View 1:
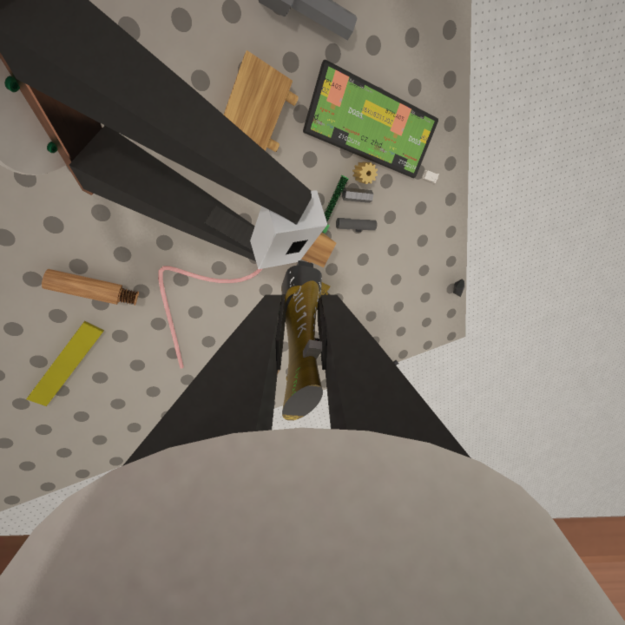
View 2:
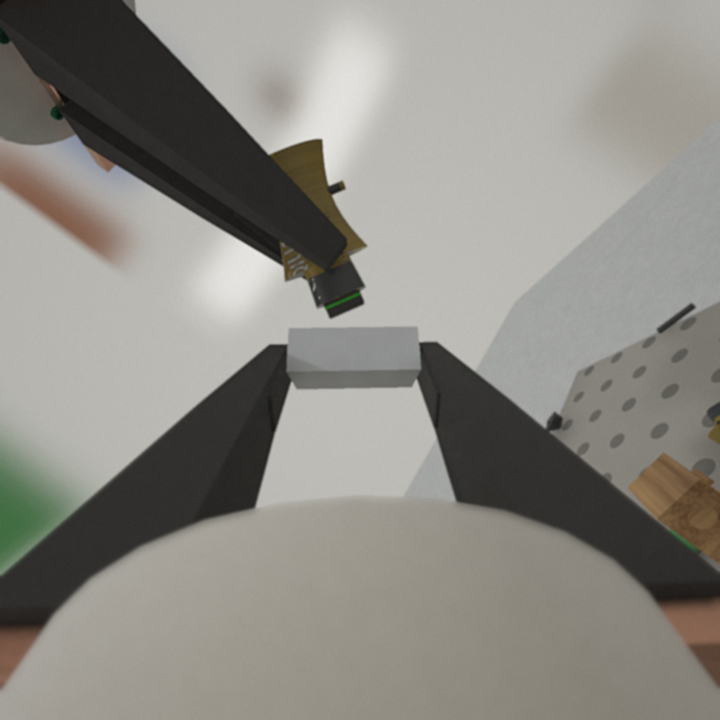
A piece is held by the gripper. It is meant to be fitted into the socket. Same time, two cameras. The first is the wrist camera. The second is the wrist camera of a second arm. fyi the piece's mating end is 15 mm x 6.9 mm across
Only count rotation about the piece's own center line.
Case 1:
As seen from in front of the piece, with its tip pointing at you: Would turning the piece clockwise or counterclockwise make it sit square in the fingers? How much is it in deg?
clockwise, 15°
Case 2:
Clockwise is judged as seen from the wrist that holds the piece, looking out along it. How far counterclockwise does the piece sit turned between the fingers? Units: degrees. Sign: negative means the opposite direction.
-15
